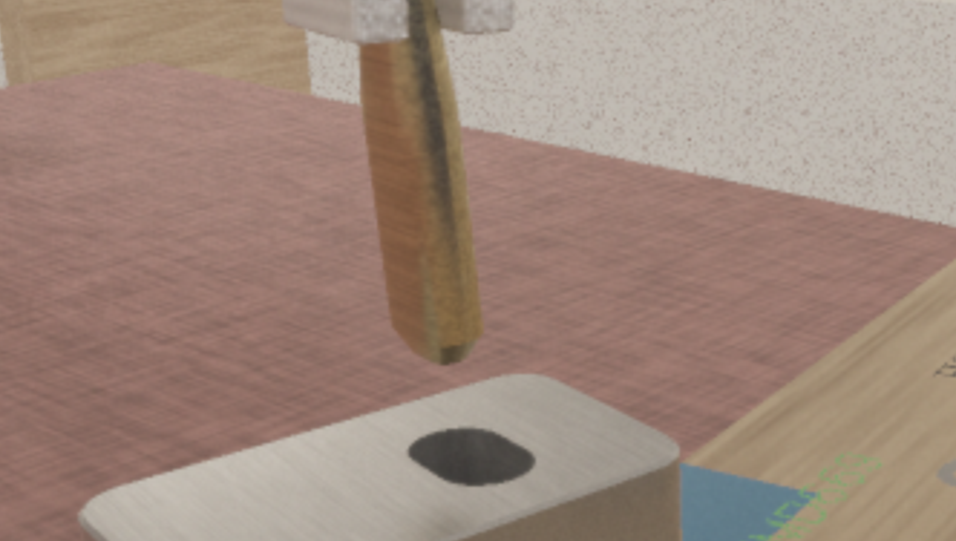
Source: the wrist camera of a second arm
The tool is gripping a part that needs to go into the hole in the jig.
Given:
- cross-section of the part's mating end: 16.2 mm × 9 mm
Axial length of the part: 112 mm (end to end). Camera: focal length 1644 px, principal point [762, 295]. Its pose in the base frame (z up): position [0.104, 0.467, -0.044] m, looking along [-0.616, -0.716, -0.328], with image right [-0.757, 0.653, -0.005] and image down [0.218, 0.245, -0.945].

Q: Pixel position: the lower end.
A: [440, 353]

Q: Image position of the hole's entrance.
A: [471, 455]

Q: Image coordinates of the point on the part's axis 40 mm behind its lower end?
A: [405, 76]

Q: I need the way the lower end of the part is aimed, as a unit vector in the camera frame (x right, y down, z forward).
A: [0.04, 0.93, 0.37]

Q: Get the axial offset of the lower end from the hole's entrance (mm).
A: 13.6 mm

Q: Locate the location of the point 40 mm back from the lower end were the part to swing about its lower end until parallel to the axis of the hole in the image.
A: [419, 73]

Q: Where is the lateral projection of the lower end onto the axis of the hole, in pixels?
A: [464, 365]

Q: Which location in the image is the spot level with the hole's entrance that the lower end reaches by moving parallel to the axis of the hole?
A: [446, 441]

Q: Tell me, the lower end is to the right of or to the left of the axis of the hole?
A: left

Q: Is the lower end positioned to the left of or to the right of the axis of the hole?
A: left

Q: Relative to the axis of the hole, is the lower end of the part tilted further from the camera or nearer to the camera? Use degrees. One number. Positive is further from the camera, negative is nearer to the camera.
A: 2

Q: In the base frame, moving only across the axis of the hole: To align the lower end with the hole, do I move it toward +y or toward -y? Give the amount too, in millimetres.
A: +y, 6.6 mm

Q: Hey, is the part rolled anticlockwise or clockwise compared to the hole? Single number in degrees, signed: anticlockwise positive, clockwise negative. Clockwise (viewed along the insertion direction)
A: 2

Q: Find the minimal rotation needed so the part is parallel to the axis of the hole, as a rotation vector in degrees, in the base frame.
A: [1, -3, 0]

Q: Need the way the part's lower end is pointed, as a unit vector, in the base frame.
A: [-0.06, -0.01, -1.00]

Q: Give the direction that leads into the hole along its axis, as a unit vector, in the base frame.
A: [0.00, 0.00, -1.00]

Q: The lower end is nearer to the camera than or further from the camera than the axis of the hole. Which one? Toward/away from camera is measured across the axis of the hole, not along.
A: further
